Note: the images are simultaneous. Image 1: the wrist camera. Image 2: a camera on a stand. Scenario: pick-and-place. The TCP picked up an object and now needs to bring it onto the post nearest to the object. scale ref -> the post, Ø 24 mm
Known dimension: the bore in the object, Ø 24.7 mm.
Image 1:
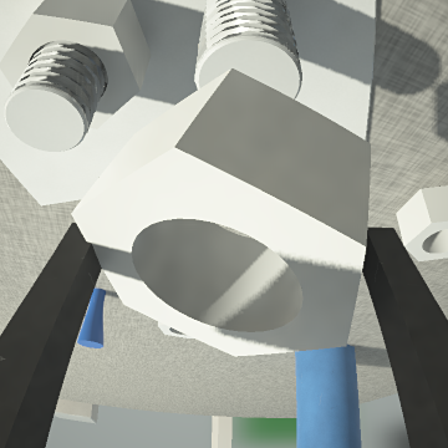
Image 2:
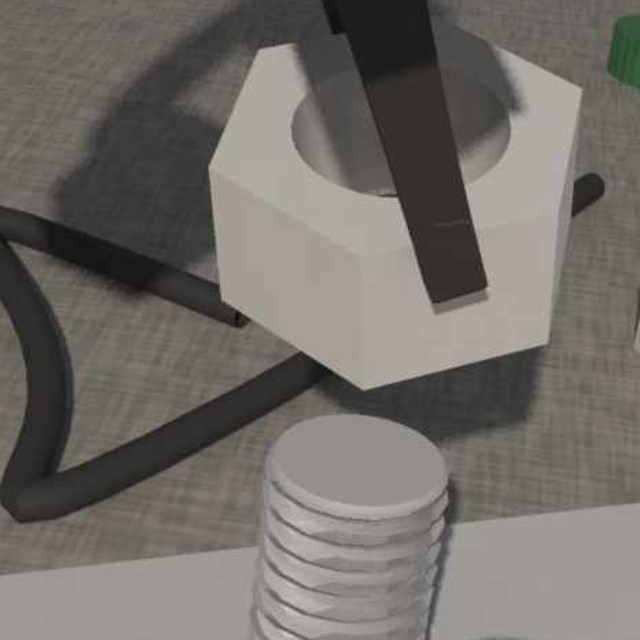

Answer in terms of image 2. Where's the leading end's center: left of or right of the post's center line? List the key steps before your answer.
Leading end at [401, 259], post at [360, 458]
Gap along the axis ≈ 28.4 mm
Pushed straight on, it lands at [373, 458]
Its miss has a component of 13.7 px right
Scale that way ≈ 7.86 px/mm
Offset = 13.7 / 7.86 = 1.7 mm
Answer: right
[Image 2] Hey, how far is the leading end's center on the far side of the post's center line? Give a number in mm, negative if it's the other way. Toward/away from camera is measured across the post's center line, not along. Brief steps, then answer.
Image 2: leading end at [401, 259], post at [360, 458]
Image 1: leading end at [251, 189], post at [249, 83]
Let g be the gap along the axis, d the offset away from image 2's camera, and s the offset to the right in image 2
s ≈ 1.7 mm
In image 2 it looks 24.3 mm out along the axis: 0.85 g + 0.53 d = 24.3
In image 1 it looks -0.2 mm across the axis (right is positive): 0.96 d - 0.28 s = -0.2
Solving: g = 28.4 mm, d = 0.3 mm
Answer: 0.3
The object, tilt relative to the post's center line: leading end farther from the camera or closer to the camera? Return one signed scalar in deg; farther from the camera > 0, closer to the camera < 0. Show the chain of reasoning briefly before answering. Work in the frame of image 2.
If it were straight, the object would be seen about 65° from end-on
It's seen about 47° from end-on
Its tail end leans 65 - 47 = 18° closer to the camera, so its leading end points farther from the camera
Answer: 18
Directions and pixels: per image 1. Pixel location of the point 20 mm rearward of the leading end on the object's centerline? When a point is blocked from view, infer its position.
[214, 282]
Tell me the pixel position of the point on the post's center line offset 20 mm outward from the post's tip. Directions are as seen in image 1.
[251, 147]
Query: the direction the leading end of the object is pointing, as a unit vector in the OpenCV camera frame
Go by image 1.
[0.30, -0.73, 0.61]
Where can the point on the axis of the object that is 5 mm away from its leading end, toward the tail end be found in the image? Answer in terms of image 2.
[401, 228]
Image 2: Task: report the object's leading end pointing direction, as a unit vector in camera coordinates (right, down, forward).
[-0.03, 0.73, 0.69]
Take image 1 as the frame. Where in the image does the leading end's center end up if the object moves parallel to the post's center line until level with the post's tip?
[248, 89]
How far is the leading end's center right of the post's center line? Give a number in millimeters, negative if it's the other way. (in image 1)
-0.2
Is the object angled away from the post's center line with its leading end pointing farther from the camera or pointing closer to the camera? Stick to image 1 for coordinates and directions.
farther
